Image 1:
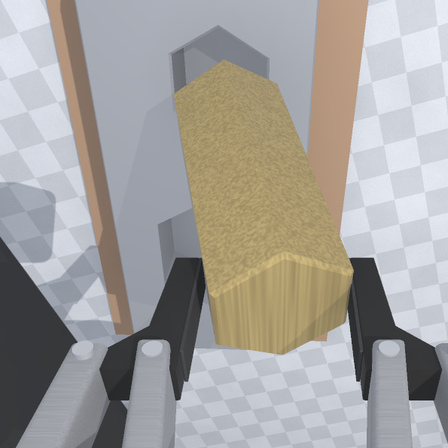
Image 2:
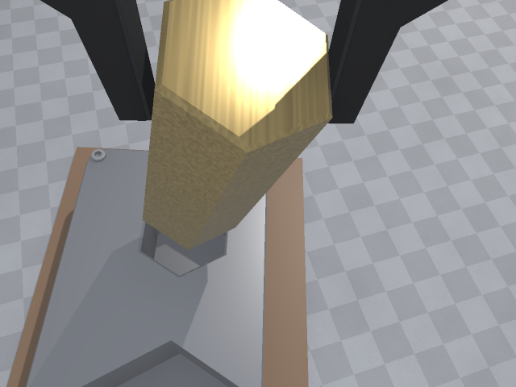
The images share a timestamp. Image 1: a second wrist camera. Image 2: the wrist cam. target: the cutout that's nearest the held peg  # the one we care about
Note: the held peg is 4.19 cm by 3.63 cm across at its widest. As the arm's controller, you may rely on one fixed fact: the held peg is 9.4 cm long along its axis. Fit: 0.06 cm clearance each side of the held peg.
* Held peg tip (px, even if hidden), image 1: [227, 113]
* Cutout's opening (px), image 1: [220, 85]
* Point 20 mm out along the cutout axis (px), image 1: [214, 104]
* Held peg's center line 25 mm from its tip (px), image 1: [238, 153]
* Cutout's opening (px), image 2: [184, 229]
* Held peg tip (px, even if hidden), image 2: [191, 199]
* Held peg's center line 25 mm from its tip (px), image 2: [200, 177]
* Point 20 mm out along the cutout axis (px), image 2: [180, 209]
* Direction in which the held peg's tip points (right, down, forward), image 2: [-0.27, 0.32, 0.91]
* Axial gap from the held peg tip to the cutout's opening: 29 mm
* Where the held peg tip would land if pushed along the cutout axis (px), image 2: [197, 229]
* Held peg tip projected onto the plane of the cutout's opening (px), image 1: [233, 85]

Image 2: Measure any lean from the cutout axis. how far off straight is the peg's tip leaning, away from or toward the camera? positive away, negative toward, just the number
+13°

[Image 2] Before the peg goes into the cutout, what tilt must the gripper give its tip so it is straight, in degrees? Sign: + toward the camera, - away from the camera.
+13°

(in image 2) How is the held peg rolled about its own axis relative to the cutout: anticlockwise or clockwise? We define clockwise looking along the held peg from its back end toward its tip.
Anticlockwise

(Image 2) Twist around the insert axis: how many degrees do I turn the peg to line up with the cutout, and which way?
3°, clockwise

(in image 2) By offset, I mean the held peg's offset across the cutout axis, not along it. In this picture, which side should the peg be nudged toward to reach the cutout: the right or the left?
It should be nudged toward the left.

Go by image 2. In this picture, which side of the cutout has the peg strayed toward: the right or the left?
It has strayed toward the right.

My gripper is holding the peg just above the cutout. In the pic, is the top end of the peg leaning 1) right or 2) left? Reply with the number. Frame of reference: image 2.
1

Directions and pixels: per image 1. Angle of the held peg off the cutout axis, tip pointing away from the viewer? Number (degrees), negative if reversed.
-6

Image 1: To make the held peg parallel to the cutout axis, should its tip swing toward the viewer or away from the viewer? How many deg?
6° away
